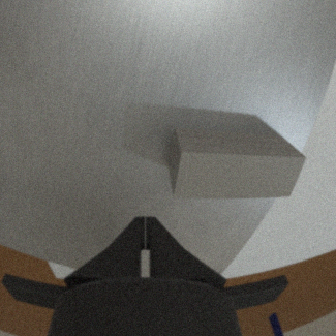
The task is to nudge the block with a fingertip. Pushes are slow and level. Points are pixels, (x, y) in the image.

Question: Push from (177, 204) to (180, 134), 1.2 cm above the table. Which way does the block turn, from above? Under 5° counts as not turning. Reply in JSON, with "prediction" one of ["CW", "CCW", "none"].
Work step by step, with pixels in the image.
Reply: In the image, it goes mostly up.
The center of mass is at (236, 164). Projected to the push's height, it's at (232, 158).
The push's line passes left of the center of mass.
Pushing up, left of the center of mass, turns it clockwise.
Answer: {"prediction": "CW"}
